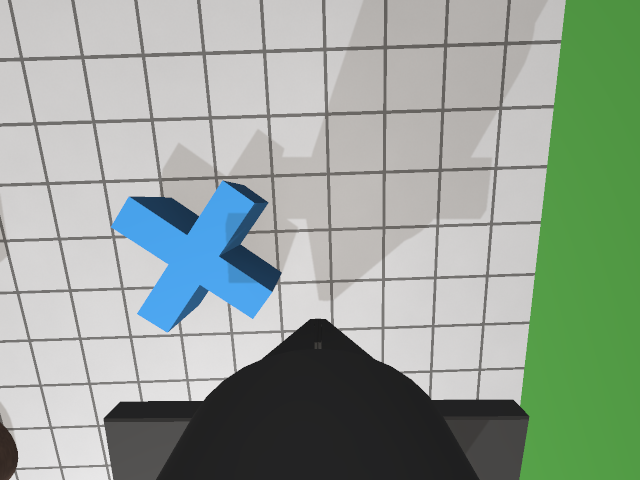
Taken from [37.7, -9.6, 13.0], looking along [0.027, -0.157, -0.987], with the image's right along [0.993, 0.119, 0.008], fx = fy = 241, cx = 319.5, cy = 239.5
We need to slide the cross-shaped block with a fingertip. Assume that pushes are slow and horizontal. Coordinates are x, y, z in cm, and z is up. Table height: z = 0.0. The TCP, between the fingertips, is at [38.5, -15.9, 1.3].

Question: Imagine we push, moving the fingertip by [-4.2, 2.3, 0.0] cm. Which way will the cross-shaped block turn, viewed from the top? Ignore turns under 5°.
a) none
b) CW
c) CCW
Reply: a
